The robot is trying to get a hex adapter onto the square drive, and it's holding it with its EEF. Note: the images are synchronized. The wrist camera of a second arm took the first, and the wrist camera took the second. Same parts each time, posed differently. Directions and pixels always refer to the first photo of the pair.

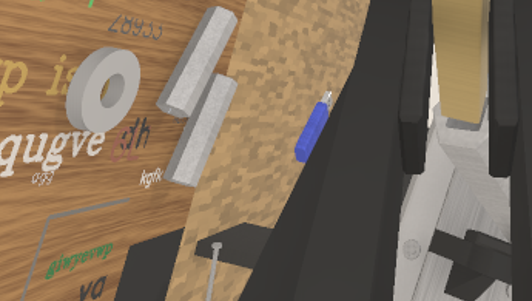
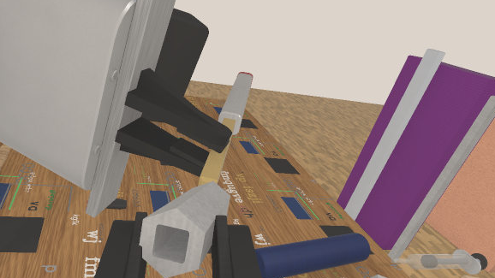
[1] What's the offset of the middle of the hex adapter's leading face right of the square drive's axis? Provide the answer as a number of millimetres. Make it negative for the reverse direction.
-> 1
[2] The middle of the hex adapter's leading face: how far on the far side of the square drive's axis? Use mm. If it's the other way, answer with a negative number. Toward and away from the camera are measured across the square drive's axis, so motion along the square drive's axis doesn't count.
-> 3
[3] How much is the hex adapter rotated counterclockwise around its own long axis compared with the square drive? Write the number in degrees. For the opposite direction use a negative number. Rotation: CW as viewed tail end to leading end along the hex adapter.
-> 4
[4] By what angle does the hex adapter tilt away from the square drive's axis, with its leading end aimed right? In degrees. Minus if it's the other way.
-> -19
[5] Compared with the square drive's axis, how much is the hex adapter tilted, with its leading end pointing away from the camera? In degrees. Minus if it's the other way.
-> 10
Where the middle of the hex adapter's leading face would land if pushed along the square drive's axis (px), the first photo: [467, 89]

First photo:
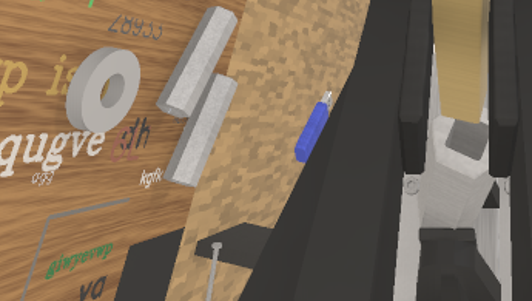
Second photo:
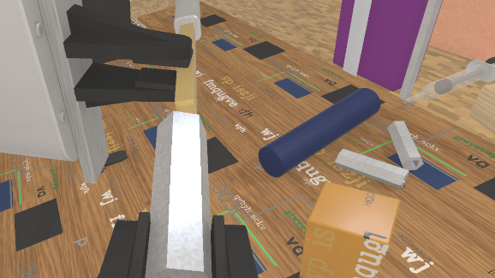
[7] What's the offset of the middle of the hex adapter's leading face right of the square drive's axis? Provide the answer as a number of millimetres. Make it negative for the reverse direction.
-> 1
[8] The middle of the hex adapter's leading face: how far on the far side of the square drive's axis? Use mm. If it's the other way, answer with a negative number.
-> -1
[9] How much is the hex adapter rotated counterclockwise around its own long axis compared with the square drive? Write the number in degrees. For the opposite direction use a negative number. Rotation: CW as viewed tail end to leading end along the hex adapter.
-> 8
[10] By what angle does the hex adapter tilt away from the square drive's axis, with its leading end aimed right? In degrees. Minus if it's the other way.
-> 7
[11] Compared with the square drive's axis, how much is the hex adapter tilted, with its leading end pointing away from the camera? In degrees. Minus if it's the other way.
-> -1
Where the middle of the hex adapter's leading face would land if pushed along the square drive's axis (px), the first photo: [468, 110]

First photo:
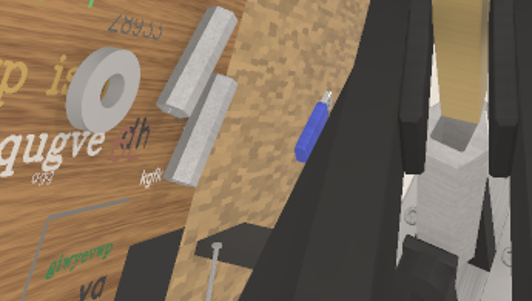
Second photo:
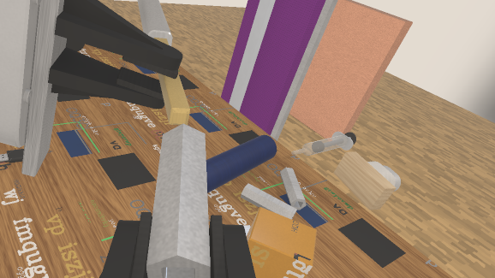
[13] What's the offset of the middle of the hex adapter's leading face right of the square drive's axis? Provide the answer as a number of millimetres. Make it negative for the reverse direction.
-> -2
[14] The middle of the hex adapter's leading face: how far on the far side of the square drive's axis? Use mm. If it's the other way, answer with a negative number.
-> 0
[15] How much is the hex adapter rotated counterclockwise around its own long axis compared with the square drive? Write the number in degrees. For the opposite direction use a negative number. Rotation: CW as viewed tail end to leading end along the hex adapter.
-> 11
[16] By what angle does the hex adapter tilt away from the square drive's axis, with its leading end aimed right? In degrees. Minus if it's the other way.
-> 4
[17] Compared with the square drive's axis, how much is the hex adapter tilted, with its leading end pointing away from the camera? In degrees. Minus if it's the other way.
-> 9
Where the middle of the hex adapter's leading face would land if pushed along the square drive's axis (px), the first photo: [452, 102]

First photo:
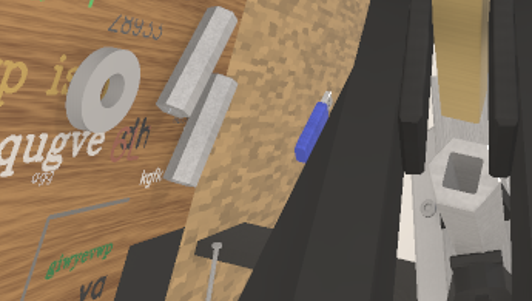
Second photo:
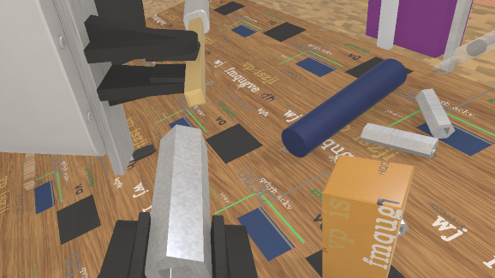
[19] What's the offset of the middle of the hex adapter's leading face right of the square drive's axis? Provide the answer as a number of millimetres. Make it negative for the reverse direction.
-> -1
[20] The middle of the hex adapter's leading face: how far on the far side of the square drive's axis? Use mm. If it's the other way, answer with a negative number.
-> -3
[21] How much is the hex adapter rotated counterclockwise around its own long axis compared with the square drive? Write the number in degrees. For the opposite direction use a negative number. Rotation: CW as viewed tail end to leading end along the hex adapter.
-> 0
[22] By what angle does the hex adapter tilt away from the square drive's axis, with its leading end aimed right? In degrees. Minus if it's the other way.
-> -4
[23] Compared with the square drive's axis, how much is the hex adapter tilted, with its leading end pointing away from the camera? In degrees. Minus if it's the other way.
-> -1
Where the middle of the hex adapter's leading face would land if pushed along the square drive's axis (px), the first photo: [461, 122]
